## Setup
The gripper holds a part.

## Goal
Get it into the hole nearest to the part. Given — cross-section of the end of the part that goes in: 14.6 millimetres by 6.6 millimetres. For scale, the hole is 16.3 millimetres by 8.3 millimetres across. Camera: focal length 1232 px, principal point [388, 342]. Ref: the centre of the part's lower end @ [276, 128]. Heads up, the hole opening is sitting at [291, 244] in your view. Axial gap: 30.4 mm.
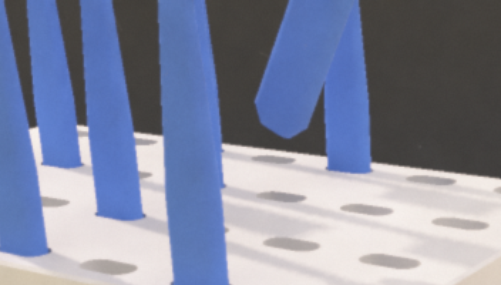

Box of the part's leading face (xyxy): [260, 119, 291, 137]
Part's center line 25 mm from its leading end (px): [310, 32]
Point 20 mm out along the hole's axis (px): [286, 166]
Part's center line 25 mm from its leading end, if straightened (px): [269, 21]
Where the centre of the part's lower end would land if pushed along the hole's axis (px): [283, 250]

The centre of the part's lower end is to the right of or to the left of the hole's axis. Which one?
Left

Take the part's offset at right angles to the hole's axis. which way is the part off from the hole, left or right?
left

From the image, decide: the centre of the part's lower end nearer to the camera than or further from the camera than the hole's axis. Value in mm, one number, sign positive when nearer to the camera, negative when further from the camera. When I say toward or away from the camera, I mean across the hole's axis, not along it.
4.9

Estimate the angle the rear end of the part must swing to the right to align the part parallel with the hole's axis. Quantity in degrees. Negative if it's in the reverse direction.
-22

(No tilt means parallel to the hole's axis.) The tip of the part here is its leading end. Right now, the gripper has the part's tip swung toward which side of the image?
Left

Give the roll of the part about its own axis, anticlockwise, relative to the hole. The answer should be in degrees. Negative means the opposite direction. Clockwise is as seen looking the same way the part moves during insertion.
2

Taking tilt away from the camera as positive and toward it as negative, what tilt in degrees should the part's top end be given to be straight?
+12°

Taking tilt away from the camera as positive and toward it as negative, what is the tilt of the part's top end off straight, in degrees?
-12°

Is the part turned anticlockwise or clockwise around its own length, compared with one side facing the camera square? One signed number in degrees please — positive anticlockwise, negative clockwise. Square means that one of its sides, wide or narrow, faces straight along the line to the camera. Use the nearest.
-29
